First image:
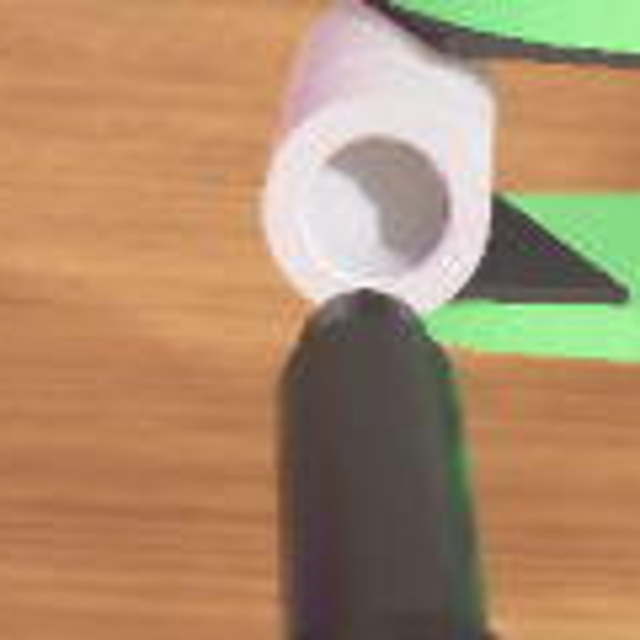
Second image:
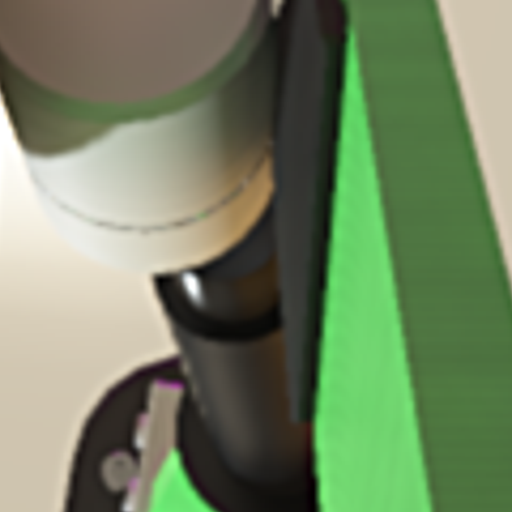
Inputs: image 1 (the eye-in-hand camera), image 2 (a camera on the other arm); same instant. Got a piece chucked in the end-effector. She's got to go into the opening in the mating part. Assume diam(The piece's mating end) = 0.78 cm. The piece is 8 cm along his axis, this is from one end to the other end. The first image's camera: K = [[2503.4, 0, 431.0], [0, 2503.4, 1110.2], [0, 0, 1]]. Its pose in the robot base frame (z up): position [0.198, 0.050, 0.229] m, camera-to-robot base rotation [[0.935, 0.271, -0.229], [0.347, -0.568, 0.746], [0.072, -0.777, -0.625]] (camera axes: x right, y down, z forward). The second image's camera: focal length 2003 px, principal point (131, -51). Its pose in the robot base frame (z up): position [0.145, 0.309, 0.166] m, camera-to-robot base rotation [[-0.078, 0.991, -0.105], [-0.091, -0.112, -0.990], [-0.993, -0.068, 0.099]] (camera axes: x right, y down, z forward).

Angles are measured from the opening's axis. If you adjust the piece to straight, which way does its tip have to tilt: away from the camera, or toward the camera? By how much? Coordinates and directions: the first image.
Away from the camera, 5 degrees

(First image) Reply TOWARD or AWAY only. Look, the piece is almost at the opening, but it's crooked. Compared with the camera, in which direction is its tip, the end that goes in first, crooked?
TOWARD

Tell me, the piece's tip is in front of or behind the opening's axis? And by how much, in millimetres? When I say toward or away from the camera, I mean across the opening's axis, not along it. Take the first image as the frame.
3.5 mm behind

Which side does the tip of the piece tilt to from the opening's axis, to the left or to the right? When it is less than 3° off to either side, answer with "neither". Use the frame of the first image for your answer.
left
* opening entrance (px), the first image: (376, 213)
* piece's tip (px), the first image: (363, 347)
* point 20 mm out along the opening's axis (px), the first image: (359, 341)
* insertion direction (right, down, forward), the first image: [0.03, -0.63, 0.77]
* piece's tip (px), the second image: (222, 223)
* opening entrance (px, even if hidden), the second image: (152, 150)
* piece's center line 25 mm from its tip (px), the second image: (261, 360)
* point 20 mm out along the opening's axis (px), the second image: (172, 253)
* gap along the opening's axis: 12.5 mm
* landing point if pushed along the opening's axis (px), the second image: (215, 155)
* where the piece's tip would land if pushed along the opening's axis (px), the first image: (373, 268)

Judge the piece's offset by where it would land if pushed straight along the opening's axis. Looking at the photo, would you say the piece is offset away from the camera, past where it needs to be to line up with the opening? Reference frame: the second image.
No

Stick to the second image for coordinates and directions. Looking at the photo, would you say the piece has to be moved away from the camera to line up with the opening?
Yes
